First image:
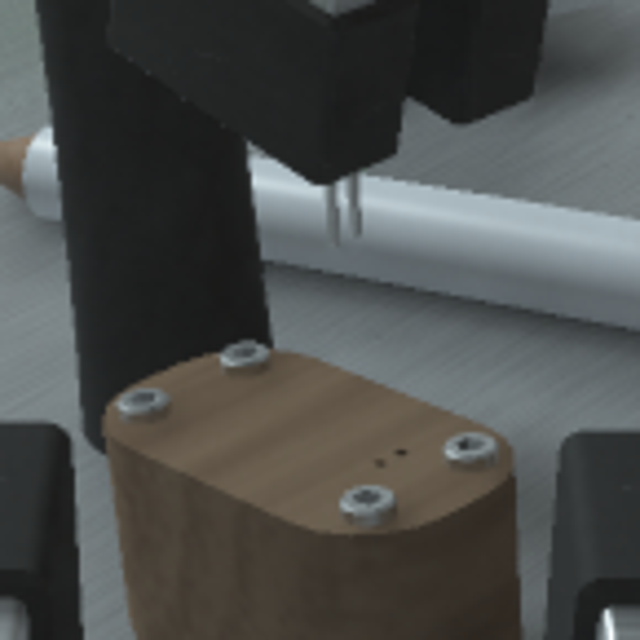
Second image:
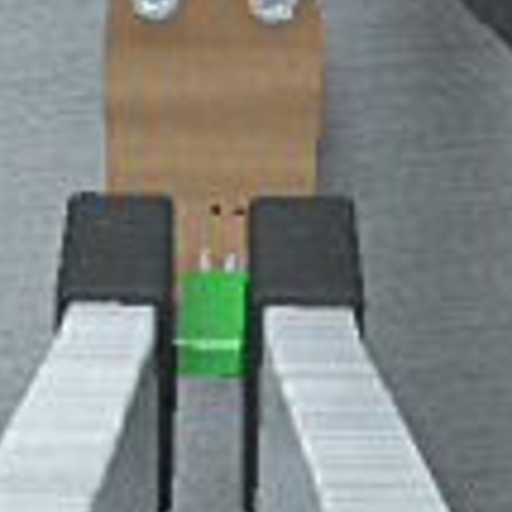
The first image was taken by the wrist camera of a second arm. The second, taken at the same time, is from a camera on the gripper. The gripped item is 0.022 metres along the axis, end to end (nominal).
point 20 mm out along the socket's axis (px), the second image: [228, 279]
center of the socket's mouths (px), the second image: [227, 212]
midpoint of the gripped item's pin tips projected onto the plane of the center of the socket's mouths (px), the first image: [362, 452]
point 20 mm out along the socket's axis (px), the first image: [377, 249]
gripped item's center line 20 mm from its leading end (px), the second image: [208, 349]
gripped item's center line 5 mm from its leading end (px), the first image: [342, 187]

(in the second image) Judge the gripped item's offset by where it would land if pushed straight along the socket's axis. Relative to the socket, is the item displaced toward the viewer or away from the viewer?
Toward the viewer

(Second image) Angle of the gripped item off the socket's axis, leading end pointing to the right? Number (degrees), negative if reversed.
2

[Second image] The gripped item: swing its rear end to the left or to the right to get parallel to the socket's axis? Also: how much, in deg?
right, 2°

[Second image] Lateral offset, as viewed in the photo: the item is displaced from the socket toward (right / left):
Left

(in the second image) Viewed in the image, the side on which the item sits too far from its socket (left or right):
Left

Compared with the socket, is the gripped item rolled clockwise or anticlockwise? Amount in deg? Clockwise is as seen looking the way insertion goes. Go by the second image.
Unclear from this view: probably between 14° clockwise and 23° anticlockwise. A closer look or another angle would help.
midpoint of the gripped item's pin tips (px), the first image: [345, 240]
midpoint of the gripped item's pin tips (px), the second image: [218, 256]
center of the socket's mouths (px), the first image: [391, 457]
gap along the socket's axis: 20.5 mm
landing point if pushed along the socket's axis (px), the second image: [218, 189]
